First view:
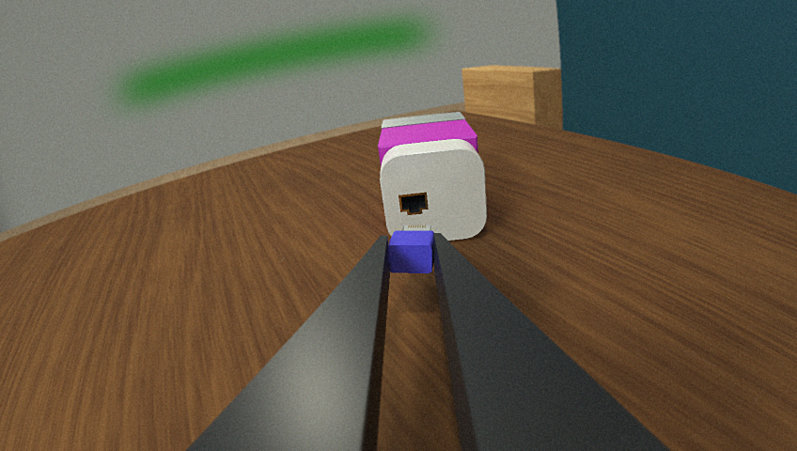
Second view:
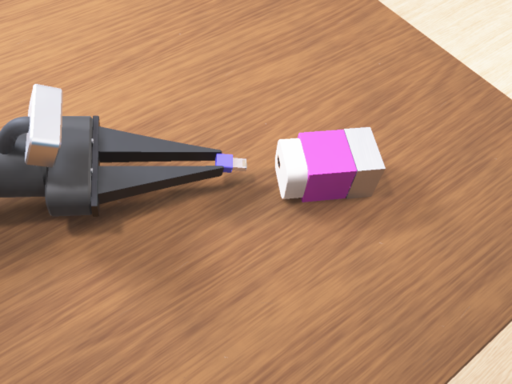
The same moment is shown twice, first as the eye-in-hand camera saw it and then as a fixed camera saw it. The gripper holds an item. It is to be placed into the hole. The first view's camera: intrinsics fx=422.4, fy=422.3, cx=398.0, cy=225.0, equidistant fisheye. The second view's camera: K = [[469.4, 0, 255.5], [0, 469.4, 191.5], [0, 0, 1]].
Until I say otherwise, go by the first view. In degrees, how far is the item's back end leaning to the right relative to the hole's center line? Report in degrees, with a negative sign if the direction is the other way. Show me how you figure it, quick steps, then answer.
Tip at [417, 232]
30 mm back along its center line: [410, 257]
If it were straight, that would be at [420, 266]
The difference has a component of 8.9 px to the left
At about 2.7 px/mm, that's 8.9 / 2.7 = 3.3 mm
Its back end leans asin(3.3 / 30) = 6° that way, so its tip points to the right
So: -6

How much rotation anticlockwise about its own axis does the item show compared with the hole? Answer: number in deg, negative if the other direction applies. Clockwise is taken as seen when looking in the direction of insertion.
-4

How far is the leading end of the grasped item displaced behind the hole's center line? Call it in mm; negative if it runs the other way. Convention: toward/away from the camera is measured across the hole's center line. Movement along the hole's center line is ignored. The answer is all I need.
+0.1

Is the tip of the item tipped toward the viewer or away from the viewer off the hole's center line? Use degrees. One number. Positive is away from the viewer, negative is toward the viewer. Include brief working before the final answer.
Tip at [417, 232]
30 mm back along its center line: [410, 257]
If it were straight, that would be at [420, 266]
The difference has a component of 9.7 px toward the viewer
At about 2.35 px/mm, that's 9.7 / 2.35 = 4.1 mm
Its back end leans asin(4.1 / 30) = 8° that way, so its tip points away from the viewer
So: +8
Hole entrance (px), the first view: [413, 202]
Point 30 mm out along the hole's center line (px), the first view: [414, 226]
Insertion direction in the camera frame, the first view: [0.01, -0.42, 0.91]
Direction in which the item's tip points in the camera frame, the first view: [0.13, -0.29, 0.95]
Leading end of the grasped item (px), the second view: [246, 165]
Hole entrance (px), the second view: [278, 161]
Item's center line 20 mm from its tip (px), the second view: [227, 163]
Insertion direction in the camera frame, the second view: [0.99, -0.09, 0.14]
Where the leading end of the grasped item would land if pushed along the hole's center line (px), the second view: [278, 162]
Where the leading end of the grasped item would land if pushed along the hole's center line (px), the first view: [415, 202]
